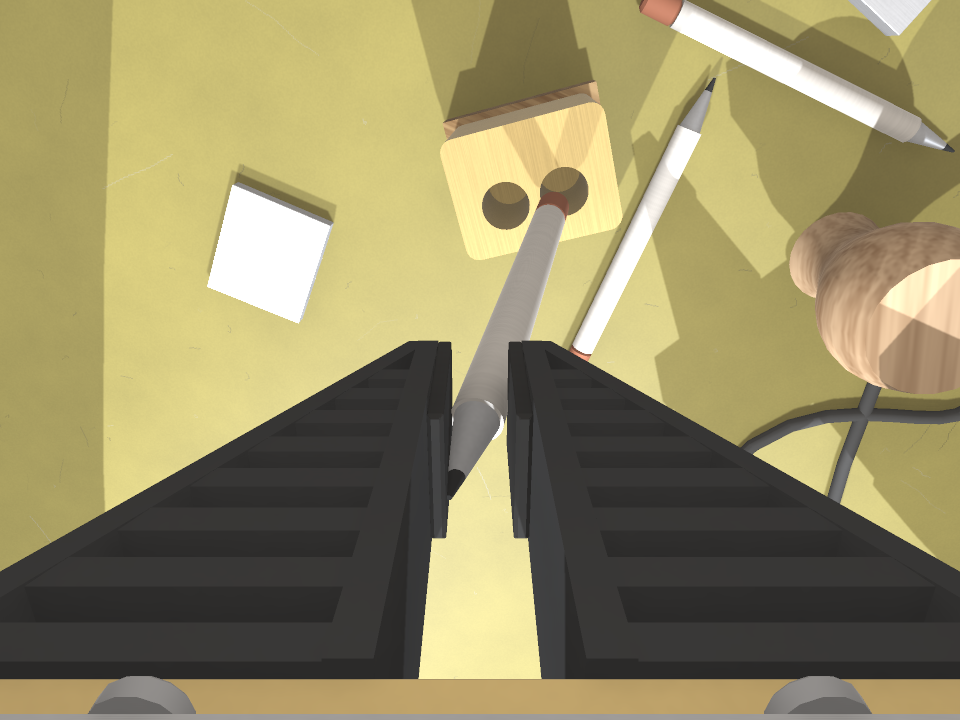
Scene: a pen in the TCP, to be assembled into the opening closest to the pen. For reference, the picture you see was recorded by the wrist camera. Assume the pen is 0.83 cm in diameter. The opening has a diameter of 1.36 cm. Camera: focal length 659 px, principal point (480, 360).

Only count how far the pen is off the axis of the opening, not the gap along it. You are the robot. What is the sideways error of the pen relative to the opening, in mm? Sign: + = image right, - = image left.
-3.0 mm

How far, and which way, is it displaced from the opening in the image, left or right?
3.0 mm left

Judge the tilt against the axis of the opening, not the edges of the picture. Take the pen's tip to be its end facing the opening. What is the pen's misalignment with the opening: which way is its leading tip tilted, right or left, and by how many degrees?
Right, 8.6 degrees

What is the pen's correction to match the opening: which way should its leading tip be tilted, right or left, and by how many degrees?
Left, 8.6 degrees

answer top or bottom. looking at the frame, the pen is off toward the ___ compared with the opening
bottom

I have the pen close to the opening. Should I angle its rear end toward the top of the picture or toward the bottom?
Top

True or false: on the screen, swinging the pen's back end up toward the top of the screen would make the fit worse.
False
